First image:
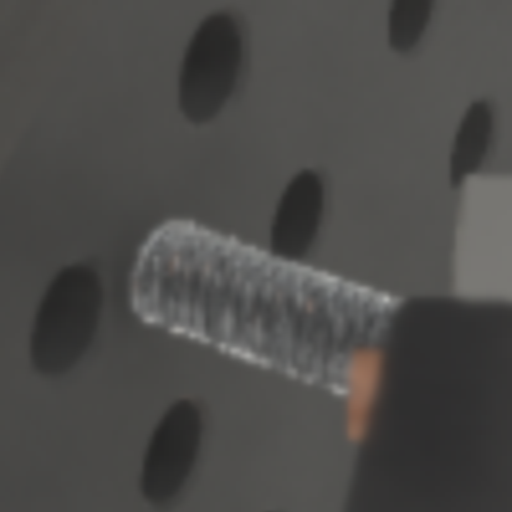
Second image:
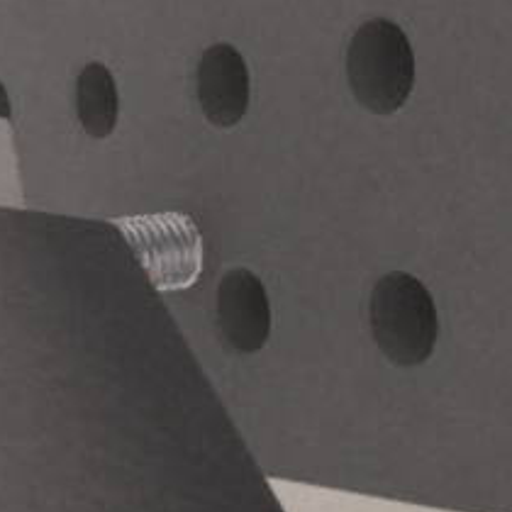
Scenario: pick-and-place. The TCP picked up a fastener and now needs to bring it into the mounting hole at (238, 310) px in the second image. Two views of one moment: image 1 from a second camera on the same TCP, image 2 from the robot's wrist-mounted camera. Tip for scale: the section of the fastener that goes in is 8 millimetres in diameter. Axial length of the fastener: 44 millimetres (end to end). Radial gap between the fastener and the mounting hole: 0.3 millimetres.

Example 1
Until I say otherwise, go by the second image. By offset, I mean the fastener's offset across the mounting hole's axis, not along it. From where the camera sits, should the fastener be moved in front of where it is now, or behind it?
in front
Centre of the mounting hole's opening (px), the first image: (73, 322)
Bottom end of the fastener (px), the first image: (158, 268)
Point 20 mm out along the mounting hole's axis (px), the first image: (314, 402)
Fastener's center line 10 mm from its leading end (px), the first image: (271, 310)
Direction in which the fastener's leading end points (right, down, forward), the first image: [-0.89, -0.31, 0.34]
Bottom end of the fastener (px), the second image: (180, 249)
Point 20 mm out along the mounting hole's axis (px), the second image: (69, 337)
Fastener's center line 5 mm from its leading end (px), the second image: (142, 254)
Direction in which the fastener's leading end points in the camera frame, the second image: [0.87, -0.08, 0.48]
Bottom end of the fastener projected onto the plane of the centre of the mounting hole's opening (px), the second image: (183, 249)
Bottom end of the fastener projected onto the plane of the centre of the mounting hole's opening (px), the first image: (155, 267)
